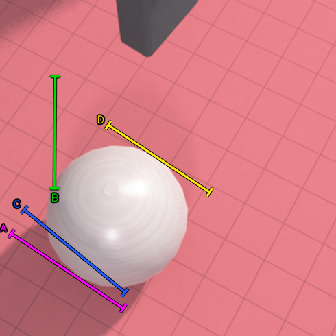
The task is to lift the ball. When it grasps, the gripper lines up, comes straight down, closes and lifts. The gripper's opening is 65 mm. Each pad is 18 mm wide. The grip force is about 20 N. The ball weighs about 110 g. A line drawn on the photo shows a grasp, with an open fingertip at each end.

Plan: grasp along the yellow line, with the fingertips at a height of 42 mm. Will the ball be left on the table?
Yes.
